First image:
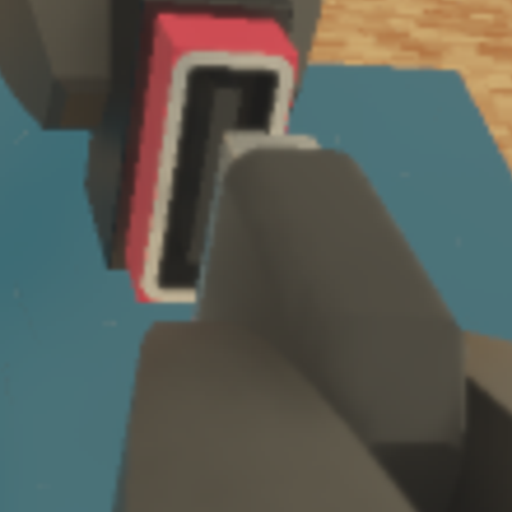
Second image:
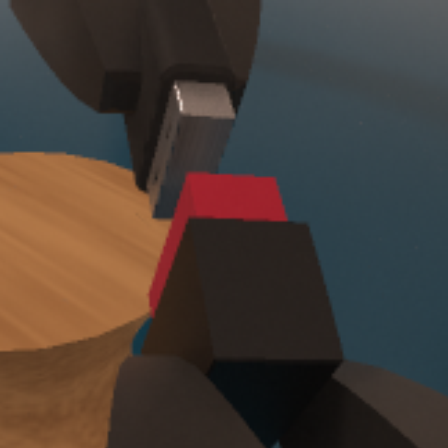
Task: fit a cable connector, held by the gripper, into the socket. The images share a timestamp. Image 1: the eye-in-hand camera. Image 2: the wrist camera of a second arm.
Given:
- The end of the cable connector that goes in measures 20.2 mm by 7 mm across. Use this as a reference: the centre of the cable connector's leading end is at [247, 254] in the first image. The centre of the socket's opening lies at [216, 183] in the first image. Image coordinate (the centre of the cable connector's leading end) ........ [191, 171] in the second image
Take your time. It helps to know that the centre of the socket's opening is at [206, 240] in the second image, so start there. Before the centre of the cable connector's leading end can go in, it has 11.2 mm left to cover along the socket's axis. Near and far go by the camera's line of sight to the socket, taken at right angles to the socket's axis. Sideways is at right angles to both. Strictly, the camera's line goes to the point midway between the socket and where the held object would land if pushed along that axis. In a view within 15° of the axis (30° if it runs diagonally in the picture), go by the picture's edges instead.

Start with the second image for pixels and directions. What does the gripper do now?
It's lined up and straight, so guide it straight in.
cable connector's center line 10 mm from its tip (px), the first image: [279, 329]
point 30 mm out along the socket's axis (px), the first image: [312, 408]
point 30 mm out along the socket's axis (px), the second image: [169, 77]
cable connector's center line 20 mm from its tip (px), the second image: [167, 71]
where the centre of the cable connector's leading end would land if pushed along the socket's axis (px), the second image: [206, 240]
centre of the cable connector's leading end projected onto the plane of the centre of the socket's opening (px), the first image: [216, 183]
